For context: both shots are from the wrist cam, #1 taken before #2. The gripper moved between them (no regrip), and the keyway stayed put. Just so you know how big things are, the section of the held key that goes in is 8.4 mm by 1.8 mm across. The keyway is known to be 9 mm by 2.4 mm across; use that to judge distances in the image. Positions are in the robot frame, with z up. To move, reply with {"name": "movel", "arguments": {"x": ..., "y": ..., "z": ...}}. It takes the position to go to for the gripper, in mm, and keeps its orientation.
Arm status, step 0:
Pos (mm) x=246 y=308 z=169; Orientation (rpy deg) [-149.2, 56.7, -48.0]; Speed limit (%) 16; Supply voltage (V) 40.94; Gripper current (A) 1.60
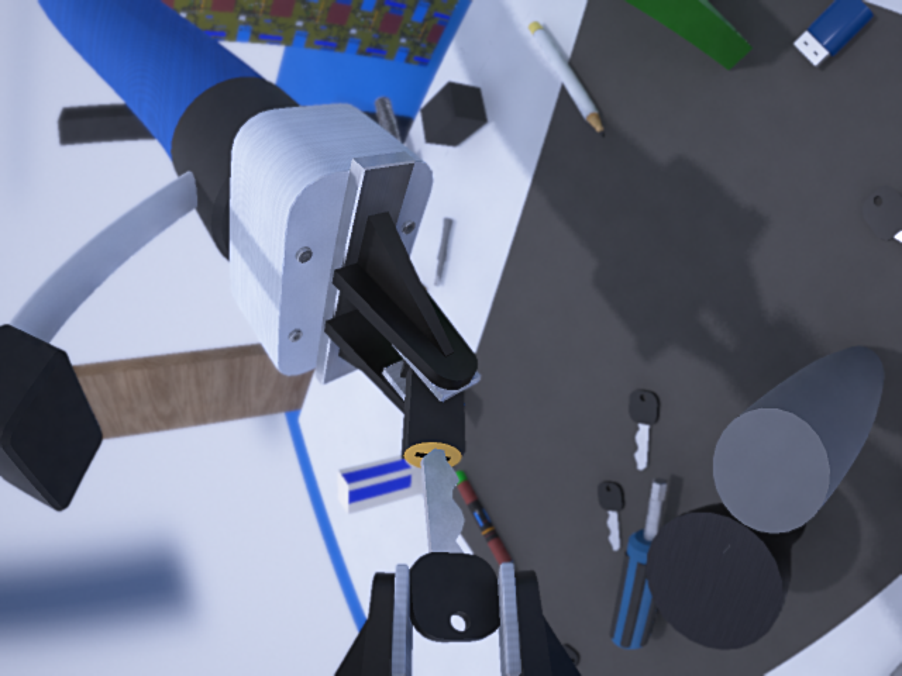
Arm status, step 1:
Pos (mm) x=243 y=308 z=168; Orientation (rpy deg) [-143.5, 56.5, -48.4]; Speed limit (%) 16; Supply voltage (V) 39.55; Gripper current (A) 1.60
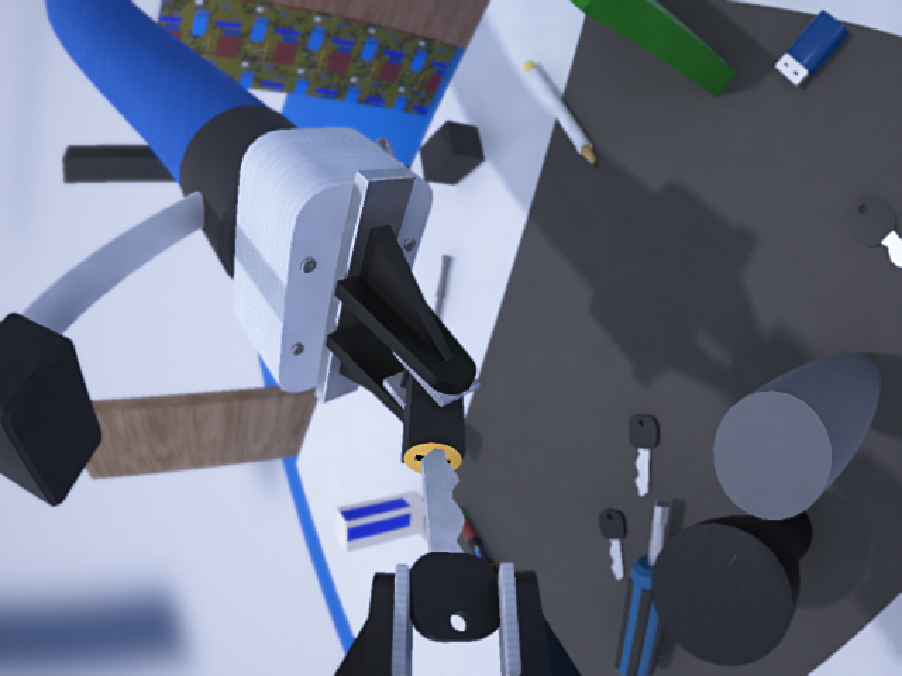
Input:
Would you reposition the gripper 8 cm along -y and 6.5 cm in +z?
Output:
{"name": "movel", "arguments": {"x": 243, "y": 228, "z": 233}}
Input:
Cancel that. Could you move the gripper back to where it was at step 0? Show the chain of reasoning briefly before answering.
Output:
Now at x=243 y=308 z=168
Move by x=3 y=0 z=1
x: 243 + 3 = 246
y: 308 + 0 = 308
z: 168 + 1 = 169
Final answer: {"name": "movel", "arguments": {"x": 246, "y": 308, "z": 169}}
